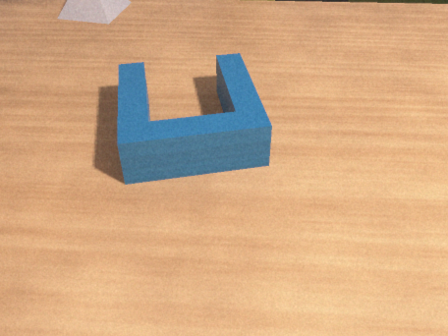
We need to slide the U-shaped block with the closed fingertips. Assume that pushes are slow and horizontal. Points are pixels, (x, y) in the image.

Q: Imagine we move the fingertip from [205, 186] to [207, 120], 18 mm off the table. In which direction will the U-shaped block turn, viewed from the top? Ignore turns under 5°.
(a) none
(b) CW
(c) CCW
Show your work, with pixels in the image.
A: In the image, it goes mostly up.
The center of mass is at [190, 118].
The push's line passes right of the center of mass.
Pushing up, right of the center of mass, turns it counterclockwise.
Answer: c
